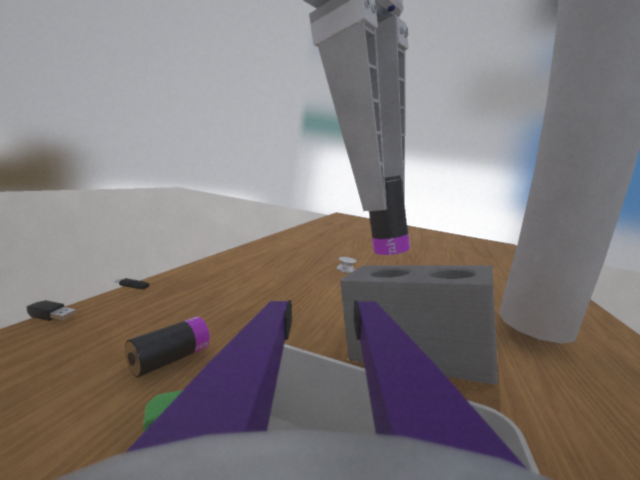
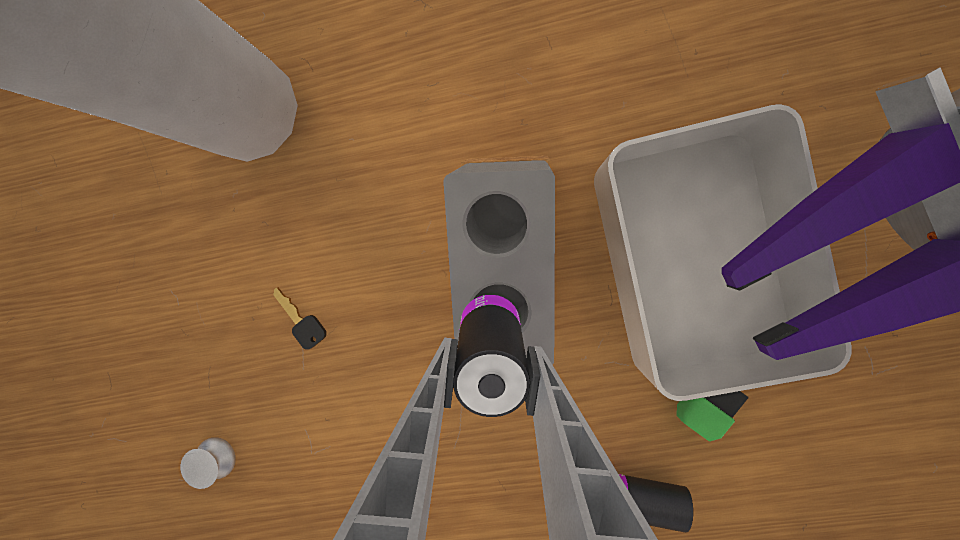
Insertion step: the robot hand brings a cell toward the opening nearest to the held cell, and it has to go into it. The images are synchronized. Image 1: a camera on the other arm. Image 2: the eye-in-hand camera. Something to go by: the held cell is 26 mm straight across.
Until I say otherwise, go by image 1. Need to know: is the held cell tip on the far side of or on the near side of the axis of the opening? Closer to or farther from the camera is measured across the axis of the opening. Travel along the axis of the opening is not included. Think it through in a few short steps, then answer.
Image 1: tip at (391, 250), opening at (389, 272)
Image 2: tip at (490, 321), opening at (499, 312)
Let g be the gap along the axis, d the offset away from image 1's camera, and s the offset to the right in image 1
s ≈ 3.2 mm
In image 1 it looks 15.9 mm out along the axis: 0.97 g + 0.23 d = 15.9
In image 2 it looks -3.4 mm across the axis (right is positive): -0.9 d - 0.45 s = -3.4
Solving: g = 15.9 mm, d = 2.2 mm
Final answer: far side
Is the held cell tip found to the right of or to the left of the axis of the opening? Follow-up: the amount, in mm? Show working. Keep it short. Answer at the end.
Tip at (391, 250), opening at (389, 272)
Gap along the axis ≈ 15.8 mm
Pushed straight in, it lands at (393, 271)
Its miss has a component of 4.4 px right
Scale that way ≈ 1.39 px/mm
Offset = 4.4 / 1.39 = 3.2 mm
Final answer: right, 3.2 mm
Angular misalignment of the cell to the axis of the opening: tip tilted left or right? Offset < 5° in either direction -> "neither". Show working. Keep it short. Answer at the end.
Tip at (391, 250)
20 mm back along its center line: (388, 223)
If it were straight, that would be at (389, 223)
The difference has a component of 1.1 px left
At about 1.42 px/mm, that's 1.1 / 1.42 = 0.8 mm
Its back end leans asin(0.8 / 20) = 2° that way, so its tip points right
Final answer: neither
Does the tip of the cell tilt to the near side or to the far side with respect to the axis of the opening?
far side
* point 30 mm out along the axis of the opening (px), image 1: (385, 231)
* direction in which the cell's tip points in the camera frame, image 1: [0.16, 0.97, 0.18]
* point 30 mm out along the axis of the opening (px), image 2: (494, 341)
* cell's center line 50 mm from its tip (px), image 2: (491, 385)
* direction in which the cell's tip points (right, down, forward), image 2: [0.01, -0.32, 0.95]
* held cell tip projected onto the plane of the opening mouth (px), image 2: (492, 307)
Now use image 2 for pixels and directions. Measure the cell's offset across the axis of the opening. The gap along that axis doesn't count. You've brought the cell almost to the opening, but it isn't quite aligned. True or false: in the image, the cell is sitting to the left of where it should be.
True
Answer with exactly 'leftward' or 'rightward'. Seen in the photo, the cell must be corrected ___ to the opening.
rightward
